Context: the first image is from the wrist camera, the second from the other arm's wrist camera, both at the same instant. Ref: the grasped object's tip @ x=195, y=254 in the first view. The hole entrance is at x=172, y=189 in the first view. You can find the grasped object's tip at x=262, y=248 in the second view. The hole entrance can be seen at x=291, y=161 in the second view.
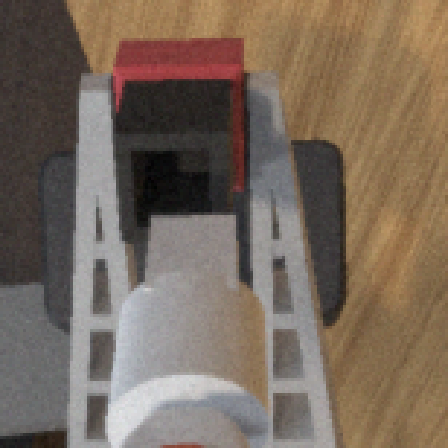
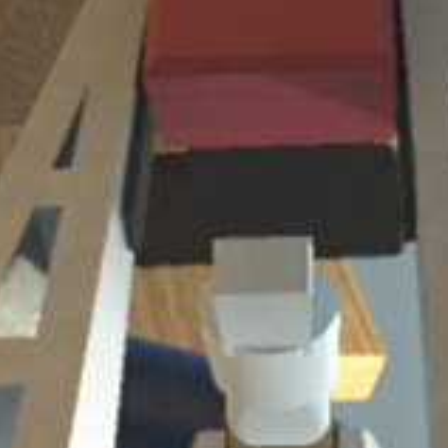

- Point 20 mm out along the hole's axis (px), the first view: x=162, y=259
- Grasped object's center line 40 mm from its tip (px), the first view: x=188, y=413
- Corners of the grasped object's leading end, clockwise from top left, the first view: x=154, y=217, x=233, y=215, x=235, y=291, x=158, y=292
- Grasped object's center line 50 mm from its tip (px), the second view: x=276, y=381
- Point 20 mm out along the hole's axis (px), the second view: x=301, y=251
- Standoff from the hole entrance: 19.5 mm
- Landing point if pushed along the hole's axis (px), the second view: x=247, y=160
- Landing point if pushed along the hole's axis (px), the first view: x=202, y=187
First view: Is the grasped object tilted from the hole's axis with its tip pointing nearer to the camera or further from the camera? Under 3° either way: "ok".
Further
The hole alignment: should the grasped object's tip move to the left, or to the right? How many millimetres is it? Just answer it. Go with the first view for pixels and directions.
Left, 4.0 mm
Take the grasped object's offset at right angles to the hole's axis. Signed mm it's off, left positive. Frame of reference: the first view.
-4.0 mm
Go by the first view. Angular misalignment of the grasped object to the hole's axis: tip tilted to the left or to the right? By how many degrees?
Left, 1°
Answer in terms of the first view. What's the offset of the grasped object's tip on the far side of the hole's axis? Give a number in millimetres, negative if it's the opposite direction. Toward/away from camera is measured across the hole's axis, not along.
-0.9
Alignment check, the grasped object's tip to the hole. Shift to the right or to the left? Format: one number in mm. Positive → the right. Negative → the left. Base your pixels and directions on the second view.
4.0
